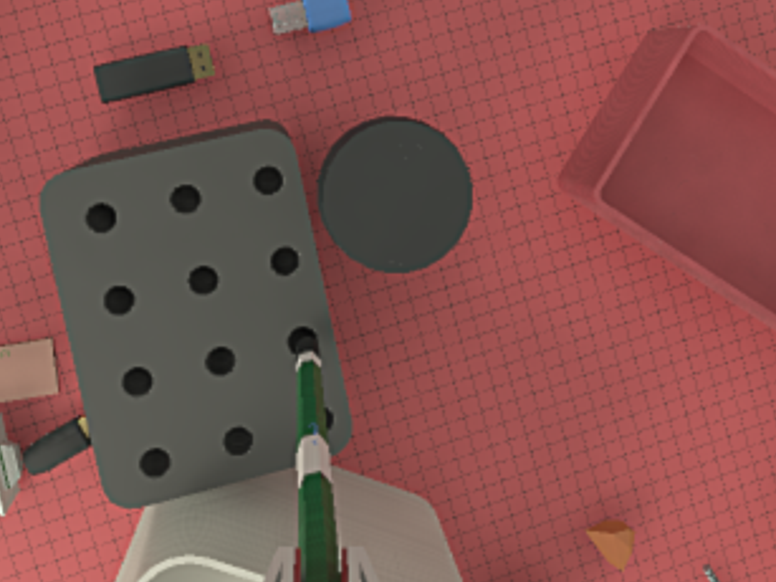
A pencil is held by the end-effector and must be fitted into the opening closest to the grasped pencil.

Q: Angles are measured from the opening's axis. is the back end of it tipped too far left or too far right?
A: left
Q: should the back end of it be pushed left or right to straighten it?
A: right
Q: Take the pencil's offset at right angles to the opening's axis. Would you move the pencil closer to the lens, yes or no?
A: Yes
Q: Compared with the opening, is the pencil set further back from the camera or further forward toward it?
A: Further back
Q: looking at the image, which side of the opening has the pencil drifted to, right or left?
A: right
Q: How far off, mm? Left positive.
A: -2 mm
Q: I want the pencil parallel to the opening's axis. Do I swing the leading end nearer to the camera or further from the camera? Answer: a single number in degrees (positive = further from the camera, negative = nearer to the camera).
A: -1
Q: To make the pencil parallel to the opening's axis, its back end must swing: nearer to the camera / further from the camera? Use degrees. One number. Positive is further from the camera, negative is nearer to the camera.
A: 1
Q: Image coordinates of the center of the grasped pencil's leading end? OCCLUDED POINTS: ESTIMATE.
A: [307, 347]
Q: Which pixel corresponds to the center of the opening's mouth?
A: [302, 341]
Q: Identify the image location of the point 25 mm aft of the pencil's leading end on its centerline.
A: [309, 380]
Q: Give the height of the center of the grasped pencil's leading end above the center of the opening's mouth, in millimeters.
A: 1
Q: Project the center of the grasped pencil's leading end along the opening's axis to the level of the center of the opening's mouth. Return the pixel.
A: [307, 345]
